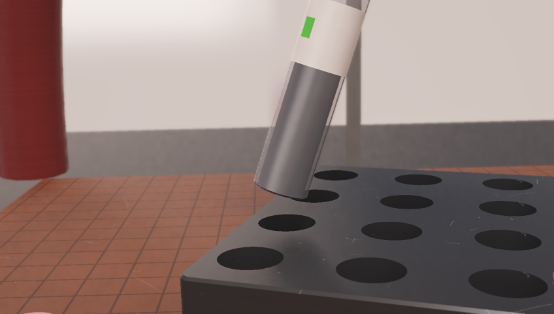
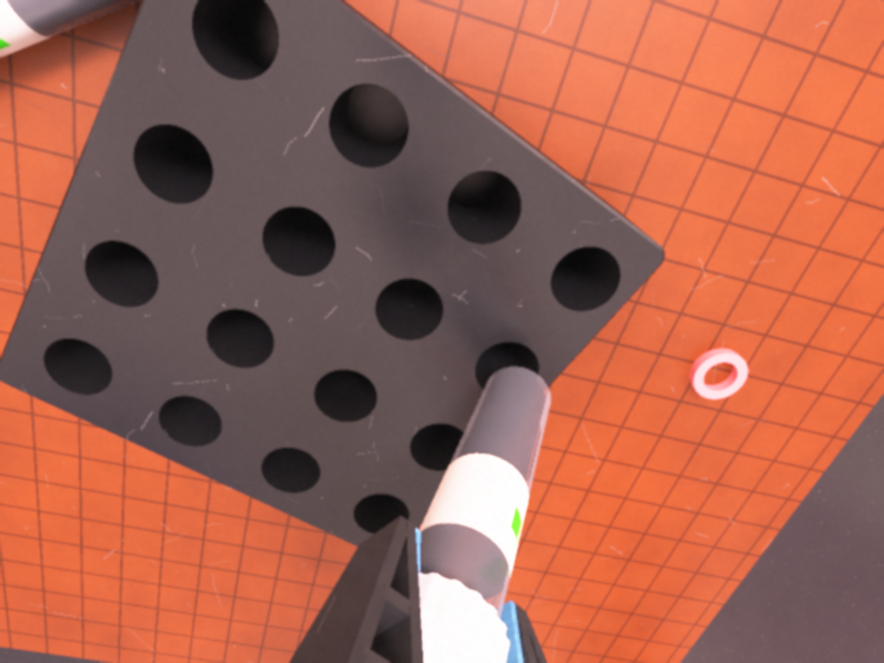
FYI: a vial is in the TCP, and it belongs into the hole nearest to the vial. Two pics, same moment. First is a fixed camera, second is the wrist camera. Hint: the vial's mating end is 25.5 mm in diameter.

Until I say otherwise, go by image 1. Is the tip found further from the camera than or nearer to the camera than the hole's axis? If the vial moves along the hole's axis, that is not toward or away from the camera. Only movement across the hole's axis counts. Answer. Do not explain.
further
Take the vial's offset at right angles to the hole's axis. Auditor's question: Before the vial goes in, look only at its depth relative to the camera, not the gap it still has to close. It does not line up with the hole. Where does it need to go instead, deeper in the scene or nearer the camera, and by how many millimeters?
Nearer the camera, 2 mm
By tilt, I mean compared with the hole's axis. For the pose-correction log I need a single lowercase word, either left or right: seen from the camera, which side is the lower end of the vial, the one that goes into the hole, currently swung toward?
left
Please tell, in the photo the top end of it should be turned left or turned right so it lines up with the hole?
left
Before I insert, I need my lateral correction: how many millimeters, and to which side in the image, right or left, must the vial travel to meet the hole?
3 mm, right
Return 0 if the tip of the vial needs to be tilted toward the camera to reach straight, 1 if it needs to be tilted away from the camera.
1
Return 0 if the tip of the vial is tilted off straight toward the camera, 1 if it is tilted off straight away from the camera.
0
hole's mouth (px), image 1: [286, 222]
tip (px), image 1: [279, 190]
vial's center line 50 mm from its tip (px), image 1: [312, 85]
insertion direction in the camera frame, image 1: [0.02, 0.98, 0.21]
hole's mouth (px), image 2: [507, 370]
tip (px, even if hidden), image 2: [517, 394]
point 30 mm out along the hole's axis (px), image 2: [518, 412]
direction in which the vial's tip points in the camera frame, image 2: [0.30, -0.40, 0.87]
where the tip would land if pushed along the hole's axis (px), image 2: [512, 375]
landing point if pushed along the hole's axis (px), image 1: [280, 221]
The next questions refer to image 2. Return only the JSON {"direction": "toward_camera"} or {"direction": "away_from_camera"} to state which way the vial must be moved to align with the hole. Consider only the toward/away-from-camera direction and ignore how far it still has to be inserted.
{"direction": "toward_camera"}
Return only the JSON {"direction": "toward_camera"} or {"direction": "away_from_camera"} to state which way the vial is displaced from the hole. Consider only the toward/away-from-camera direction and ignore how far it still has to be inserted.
{"direction": "away_from_camera"}
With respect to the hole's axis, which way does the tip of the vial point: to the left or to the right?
right
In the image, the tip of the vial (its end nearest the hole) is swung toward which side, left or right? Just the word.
right
